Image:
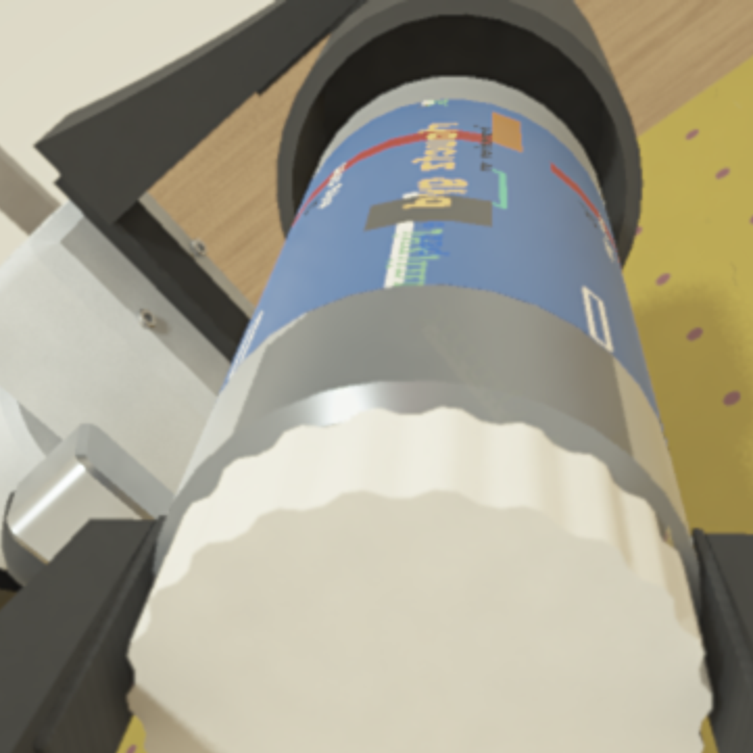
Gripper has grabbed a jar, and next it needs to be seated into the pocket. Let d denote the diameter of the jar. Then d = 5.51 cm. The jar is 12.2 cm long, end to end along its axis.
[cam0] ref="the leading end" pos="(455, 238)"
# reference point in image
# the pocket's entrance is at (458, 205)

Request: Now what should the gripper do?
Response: It's lined up and straight, so push it straight in.
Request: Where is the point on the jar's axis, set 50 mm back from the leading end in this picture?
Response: (446, 362)
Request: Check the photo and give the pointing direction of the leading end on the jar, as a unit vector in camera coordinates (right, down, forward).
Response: [0.02, -0.65, 0.76]
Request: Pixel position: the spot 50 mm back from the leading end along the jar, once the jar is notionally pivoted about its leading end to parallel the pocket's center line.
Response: (448, 362)
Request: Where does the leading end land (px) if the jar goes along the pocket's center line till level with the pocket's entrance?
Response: (457, 215)
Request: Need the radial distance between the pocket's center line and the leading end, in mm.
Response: 1.9 mm
